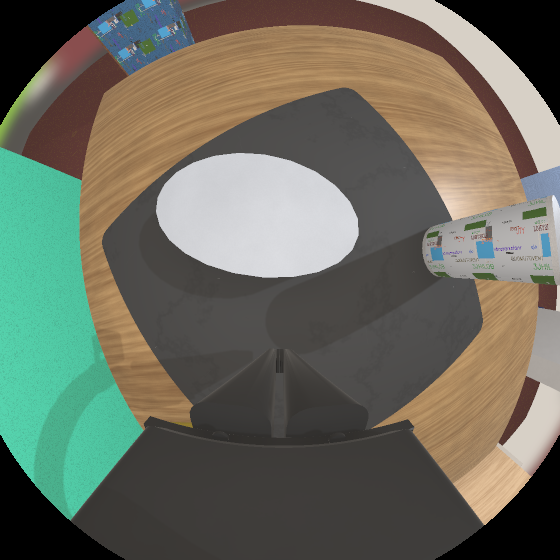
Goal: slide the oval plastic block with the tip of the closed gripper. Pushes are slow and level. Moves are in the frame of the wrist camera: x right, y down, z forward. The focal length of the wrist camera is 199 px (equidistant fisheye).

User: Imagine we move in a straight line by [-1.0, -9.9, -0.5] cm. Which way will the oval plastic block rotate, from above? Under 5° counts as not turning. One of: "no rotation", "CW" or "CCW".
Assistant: CCW

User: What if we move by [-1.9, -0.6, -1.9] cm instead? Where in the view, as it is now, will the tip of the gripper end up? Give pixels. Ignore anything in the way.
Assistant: [249, 356]

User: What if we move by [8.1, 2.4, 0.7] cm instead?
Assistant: [376, 371]
